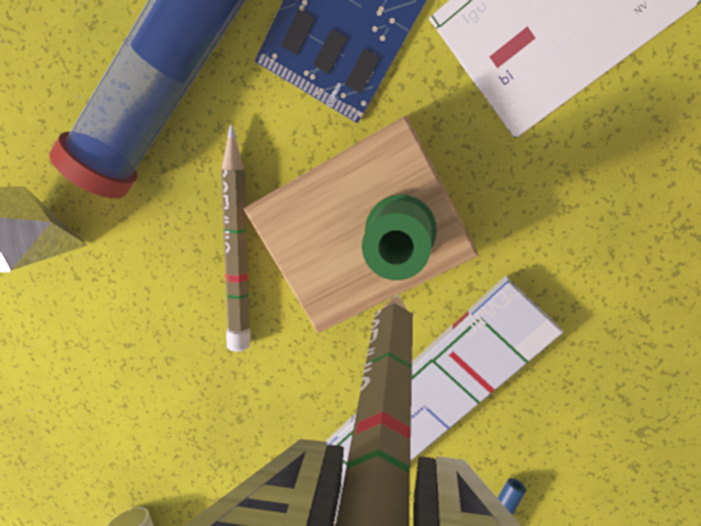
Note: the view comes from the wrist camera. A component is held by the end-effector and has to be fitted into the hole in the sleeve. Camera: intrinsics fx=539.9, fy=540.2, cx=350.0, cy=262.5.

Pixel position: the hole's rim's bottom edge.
[395, 264]
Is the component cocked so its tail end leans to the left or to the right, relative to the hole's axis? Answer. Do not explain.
right
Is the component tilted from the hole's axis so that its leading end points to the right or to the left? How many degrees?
2° left
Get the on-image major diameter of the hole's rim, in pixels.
36
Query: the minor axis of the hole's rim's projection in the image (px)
35
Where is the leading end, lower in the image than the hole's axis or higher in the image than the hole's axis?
lower
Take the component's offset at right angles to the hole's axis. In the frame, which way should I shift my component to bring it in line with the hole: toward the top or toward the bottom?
top
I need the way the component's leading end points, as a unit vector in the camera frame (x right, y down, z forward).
[0.12, -0.31, 0.94]
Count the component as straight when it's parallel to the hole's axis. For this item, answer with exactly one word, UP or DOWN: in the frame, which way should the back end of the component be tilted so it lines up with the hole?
UP
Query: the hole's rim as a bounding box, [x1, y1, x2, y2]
[378, 230, 414, 264]
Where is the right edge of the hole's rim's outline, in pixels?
[414, 248]
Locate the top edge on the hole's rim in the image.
[396, 229]
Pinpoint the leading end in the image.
[396, 296]
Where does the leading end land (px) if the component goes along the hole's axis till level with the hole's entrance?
[403, 259]
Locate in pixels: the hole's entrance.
[396, 247]
